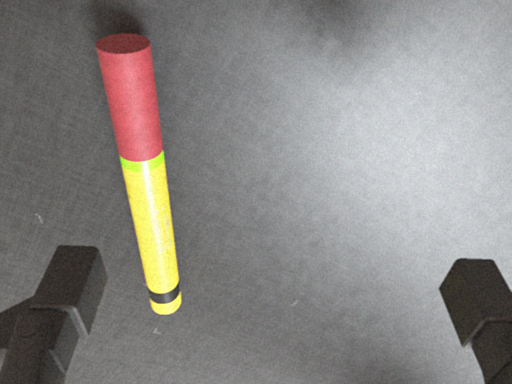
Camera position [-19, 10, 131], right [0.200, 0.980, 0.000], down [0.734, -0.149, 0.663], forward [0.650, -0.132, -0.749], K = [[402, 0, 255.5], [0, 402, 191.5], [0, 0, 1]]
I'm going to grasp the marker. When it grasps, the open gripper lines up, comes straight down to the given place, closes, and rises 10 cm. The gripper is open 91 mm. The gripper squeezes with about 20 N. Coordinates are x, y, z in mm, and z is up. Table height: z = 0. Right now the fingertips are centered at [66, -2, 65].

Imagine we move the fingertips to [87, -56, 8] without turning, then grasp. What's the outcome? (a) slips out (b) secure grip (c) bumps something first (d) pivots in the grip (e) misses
b

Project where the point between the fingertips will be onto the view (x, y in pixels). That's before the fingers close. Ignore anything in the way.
[153, 204]

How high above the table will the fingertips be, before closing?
8 mm
